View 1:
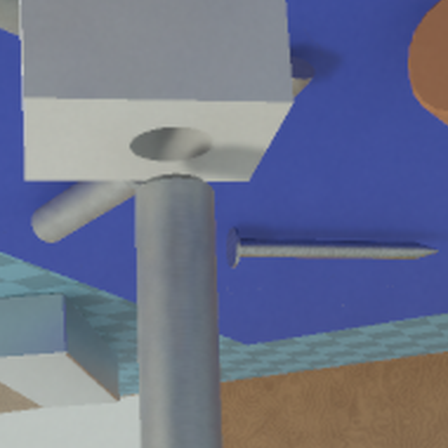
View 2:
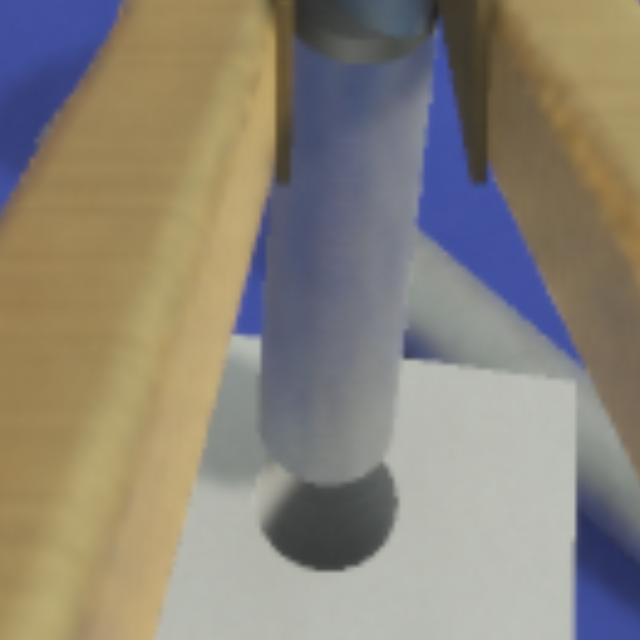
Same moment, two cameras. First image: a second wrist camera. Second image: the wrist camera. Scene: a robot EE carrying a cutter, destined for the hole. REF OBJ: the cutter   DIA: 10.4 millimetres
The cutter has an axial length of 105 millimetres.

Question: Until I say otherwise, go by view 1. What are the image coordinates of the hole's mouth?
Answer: [171, 144]
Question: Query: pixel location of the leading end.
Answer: [174, 185]
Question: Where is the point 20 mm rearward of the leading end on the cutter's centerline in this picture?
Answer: [178, 334]
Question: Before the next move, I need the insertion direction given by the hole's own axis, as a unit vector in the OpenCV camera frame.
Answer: [-0.06, -0.99, 0.15]
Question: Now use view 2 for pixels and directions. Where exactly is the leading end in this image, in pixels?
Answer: [325, 426]
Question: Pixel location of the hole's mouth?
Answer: [325, 498]
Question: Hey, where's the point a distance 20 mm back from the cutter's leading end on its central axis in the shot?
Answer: [338, 258]
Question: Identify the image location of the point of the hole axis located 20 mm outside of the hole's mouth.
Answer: [331, 336]
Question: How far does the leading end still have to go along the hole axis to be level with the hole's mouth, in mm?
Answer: 4.3 mm
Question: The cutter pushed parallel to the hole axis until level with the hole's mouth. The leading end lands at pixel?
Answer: [323, 460]
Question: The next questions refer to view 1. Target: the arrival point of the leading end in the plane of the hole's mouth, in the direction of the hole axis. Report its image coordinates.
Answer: [172, 154]
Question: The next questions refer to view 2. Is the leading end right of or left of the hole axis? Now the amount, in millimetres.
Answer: left, 0.3 mm
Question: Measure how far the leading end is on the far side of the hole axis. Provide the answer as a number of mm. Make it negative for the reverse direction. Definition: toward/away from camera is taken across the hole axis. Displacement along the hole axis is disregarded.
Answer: +3.0
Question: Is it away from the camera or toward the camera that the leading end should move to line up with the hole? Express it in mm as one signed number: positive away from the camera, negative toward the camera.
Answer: -3.0
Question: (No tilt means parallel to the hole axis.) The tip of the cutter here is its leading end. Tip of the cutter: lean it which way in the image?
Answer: Right
